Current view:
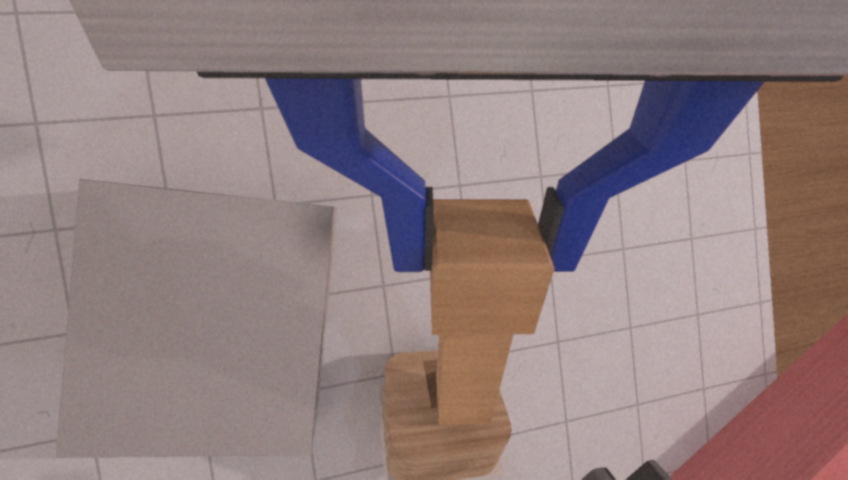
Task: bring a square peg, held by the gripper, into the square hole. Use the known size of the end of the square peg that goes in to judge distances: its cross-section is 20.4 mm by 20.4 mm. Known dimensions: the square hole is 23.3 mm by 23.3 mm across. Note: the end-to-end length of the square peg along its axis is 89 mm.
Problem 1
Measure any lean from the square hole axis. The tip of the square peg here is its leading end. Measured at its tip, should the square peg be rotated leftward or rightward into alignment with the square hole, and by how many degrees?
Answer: Leftward, 4.7°
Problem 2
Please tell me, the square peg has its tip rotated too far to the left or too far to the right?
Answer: Too far to the right.
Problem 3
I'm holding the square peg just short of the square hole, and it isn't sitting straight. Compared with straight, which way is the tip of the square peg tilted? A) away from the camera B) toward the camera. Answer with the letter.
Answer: A
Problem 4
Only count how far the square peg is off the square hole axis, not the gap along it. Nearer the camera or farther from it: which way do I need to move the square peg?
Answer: Farther from it.
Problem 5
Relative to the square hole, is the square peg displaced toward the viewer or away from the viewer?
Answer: Toward the viewer
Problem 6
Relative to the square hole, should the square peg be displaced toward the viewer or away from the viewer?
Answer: Away from the viewer
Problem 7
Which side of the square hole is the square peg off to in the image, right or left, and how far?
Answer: Right, 6 mm
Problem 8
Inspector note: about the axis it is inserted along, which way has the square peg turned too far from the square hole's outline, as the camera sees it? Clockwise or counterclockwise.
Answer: clockwise
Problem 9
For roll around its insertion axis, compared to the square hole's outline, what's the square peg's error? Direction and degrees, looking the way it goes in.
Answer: Clockwise 8.5°
